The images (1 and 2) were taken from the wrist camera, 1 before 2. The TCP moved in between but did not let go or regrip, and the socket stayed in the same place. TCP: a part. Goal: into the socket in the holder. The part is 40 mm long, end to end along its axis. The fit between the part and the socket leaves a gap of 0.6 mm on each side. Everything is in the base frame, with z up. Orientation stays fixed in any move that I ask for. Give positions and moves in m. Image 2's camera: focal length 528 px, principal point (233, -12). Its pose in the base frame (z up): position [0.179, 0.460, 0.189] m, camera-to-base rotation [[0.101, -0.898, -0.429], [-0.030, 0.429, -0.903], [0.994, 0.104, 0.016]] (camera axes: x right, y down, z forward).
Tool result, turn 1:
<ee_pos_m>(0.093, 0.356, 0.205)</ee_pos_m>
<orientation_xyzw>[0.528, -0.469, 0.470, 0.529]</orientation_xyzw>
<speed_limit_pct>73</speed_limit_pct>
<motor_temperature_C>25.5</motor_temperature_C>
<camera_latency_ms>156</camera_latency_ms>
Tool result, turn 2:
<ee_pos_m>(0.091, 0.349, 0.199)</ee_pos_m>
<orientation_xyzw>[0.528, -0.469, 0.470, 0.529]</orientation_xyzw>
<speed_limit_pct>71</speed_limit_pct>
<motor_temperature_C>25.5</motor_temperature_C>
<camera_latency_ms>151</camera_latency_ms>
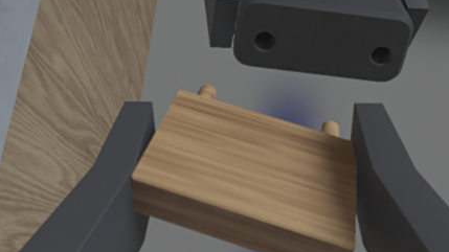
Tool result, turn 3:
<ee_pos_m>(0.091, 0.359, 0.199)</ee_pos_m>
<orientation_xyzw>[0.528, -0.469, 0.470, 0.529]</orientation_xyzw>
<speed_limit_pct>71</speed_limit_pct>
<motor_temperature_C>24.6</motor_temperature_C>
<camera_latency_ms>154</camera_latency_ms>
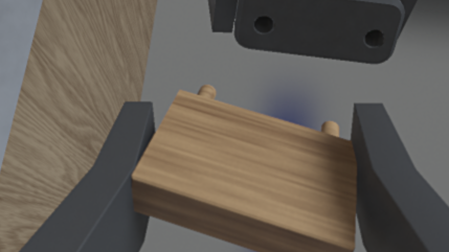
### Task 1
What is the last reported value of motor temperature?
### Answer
24.6 C
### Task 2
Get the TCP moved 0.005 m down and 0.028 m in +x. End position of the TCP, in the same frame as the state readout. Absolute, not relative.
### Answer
(0.119, 0.359, 0.194)
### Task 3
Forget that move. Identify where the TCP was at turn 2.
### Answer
(0.091, 0.349, 0.199)
